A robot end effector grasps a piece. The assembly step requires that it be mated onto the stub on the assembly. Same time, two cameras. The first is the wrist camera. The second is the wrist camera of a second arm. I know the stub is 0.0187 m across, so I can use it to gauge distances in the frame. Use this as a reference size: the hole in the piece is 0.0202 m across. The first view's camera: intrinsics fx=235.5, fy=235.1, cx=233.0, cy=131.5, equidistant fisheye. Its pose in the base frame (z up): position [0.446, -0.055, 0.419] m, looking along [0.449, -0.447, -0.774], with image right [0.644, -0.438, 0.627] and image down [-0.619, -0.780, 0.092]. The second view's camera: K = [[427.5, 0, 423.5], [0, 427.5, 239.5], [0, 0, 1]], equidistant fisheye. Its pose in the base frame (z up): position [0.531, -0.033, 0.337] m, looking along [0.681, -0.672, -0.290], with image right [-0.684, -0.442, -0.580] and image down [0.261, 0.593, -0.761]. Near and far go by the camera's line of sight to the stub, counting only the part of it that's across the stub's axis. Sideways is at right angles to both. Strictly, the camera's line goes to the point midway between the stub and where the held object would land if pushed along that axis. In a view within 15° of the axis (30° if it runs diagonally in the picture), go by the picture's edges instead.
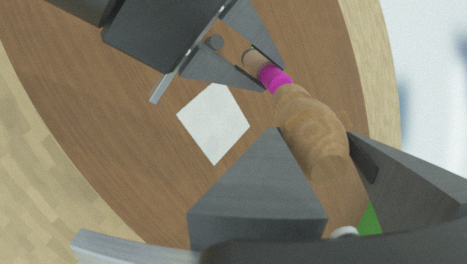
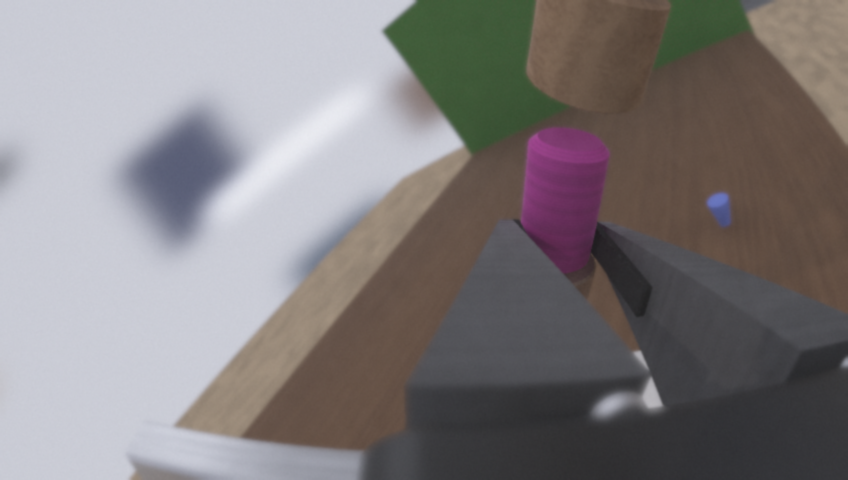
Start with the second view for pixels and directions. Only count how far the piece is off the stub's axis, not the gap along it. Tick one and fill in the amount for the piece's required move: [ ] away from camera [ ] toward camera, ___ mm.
Toward camera, 6 mm

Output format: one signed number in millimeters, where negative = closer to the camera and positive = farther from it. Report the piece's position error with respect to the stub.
6

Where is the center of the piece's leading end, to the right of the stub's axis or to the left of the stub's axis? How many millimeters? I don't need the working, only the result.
2 mm right

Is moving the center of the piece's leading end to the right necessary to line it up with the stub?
no

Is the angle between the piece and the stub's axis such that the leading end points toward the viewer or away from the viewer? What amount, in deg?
14° away

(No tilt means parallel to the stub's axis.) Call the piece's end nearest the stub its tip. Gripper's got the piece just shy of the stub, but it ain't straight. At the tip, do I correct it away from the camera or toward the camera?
Toward
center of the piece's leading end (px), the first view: (290, 101)
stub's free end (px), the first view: (282, 87)
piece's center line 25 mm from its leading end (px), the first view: (297, 113)
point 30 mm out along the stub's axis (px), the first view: (300, 104)
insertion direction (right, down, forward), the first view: [-0.18, -0.51, 0.84]
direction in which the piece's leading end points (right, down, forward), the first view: [0.05, -0.40, 0.91]
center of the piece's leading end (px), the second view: (584, 81)
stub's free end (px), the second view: (570, 138)
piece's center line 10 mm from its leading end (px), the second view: (594, 42)
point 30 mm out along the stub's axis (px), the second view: (581, 2)
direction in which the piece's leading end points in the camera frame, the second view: [-0.01, 0.65, 0.76]
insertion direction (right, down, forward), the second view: [0.03, 0.83, 0.56]
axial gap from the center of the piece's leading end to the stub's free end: 12 mm
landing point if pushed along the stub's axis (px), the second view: (579, 131)
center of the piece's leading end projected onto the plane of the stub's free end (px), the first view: (283, 95)
